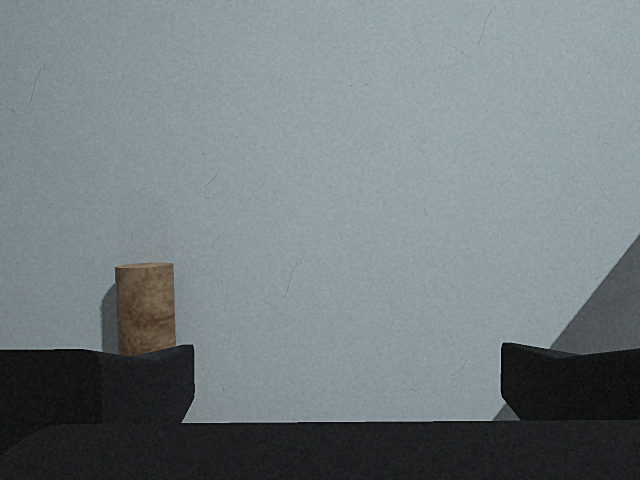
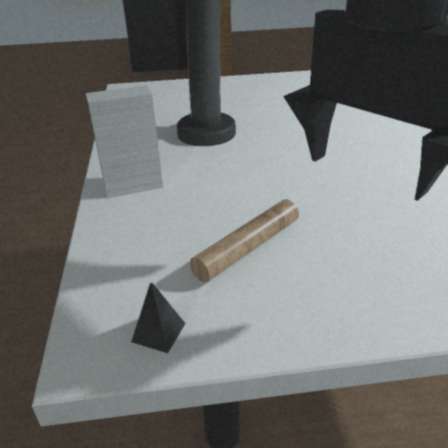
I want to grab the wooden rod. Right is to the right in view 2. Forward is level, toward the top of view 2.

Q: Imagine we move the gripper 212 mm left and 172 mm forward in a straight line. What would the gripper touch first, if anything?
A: The tall block
